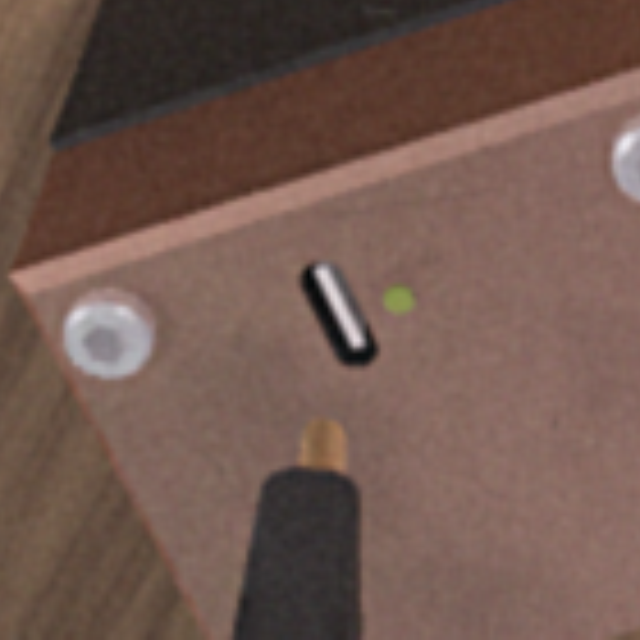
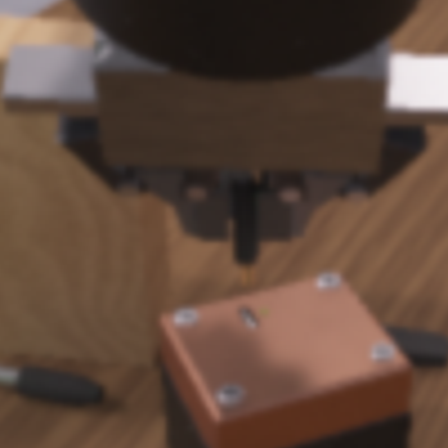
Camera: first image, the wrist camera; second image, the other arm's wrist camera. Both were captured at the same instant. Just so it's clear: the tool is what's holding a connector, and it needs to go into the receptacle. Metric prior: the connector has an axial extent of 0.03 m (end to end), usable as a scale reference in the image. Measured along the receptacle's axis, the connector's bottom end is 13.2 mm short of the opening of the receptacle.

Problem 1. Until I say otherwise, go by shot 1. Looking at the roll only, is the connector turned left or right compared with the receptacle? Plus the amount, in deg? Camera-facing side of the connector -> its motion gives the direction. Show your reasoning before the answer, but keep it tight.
Across its tip, its midline runs from (304, 472) to (345, 473)
Matched to the receptacle, that would run from (306, 478) to (343, 467)
So it's rolled about 22° right
Answer: 22° right
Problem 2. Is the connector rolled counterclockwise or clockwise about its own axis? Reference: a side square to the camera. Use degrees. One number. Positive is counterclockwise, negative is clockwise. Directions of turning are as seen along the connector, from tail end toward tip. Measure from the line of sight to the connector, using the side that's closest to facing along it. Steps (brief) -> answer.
Across its tip, its midline runs from (304, 472) to (345, 473)
Square to the camera, that would run from (305, 469) to (345, 476)
So it's rolled about 8° counterclockwise
Answer: 8
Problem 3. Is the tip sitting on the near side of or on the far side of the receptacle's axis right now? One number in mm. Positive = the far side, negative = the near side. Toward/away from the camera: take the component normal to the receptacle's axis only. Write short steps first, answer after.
Shot 1: tip at (325, 472), receptacle at (339, 315)
Shot 2: tip at (248, 276), receptacle at (248, 316)
Let g be the gap along the axis, d the offset away from shot 1's camera, and s the offset to the right in shot 1
s ≈ 0.3 mm
In shot 1 it looks 9.1 mm out along the axis: 0.63 g + 0.78 d = 9.1
In shot 2 it looks 10.0 mm out along the axis: 0.8 g - 0.6 d - 0.09 s = 10.0
Solving: g = 13.3 mm, d = 1.0 mm
Answer: 1.0
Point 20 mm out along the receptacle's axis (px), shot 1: (311, 547)
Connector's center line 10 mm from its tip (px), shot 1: (306, 598)
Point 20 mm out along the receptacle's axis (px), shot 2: (246, 252)
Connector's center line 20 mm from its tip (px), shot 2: (244, 207)
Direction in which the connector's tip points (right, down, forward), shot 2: [0.00, 0.86, 0.50]
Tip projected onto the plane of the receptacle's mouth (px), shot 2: (249, 319)
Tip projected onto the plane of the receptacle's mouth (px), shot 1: (341, 327)
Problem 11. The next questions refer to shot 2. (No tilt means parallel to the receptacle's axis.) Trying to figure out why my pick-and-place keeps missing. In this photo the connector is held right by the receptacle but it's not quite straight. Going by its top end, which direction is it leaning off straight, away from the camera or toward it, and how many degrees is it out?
Away from the camera, 3°
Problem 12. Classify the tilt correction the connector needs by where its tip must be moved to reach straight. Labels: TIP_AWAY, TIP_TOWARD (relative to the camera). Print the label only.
TIP_AWAY
